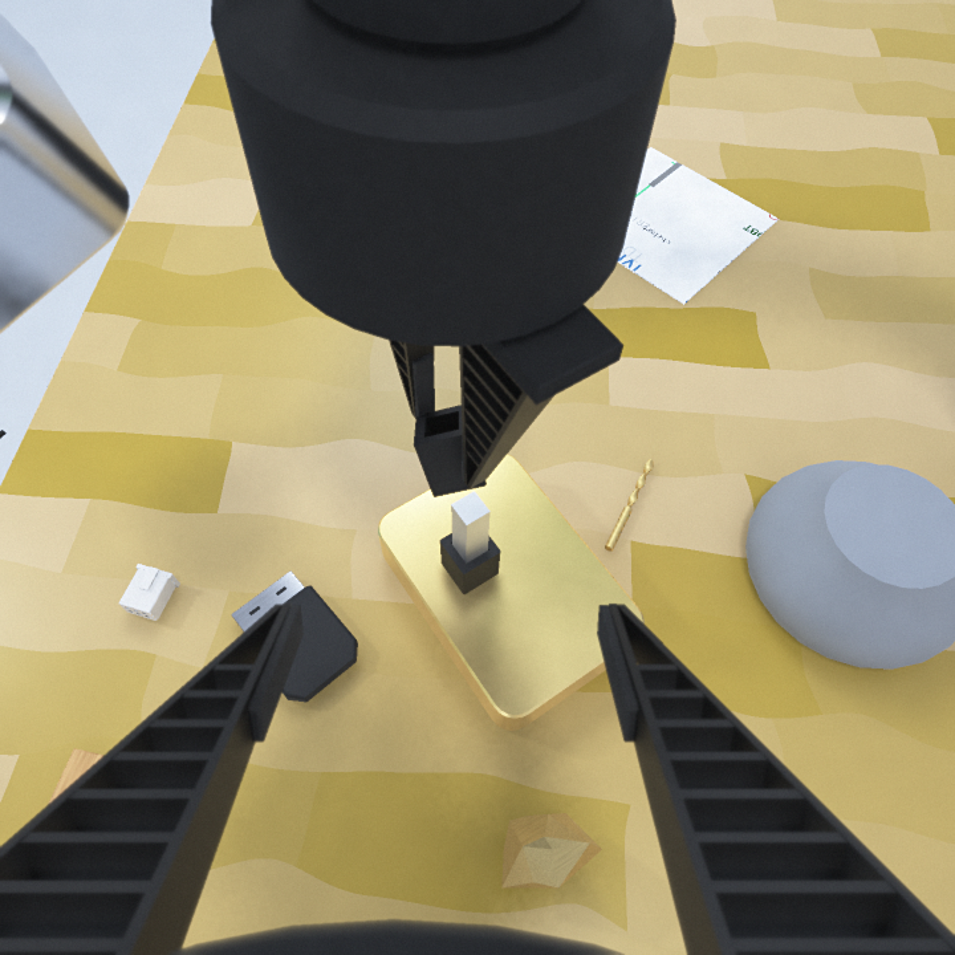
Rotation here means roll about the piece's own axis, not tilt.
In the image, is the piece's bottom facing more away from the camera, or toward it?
Away
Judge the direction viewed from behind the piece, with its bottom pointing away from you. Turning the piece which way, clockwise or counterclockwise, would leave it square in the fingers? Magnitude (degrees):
30° counterclockwise
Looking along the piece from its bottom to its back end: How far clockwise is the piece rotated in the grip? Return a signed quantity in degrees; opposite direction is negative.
-30
